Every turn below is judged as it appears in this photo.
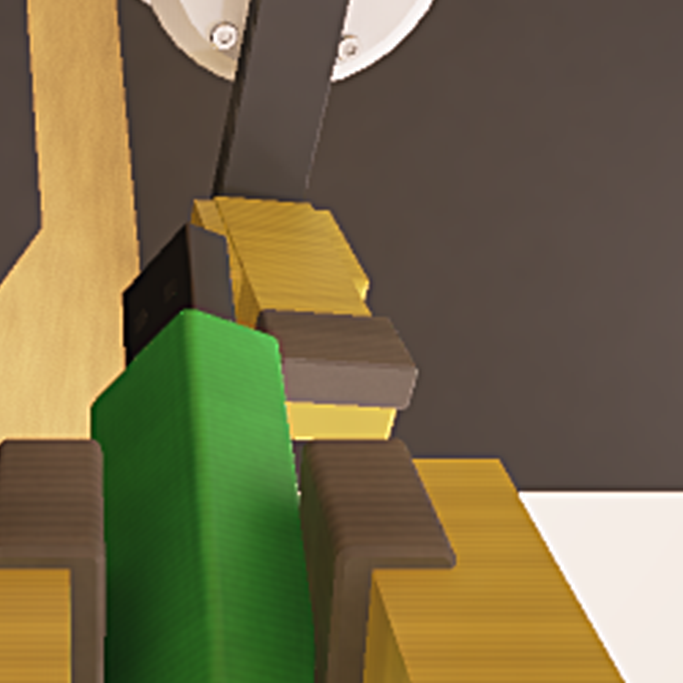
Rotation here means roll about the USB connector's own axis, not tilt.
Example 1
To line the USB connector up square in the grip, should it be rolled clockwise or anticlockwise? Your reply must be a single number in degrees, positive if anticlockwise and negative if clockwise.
+29
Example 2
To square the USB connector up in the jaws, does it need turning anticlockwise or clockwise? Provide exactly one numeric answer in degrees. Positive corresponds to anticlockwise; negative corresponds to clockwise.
+29
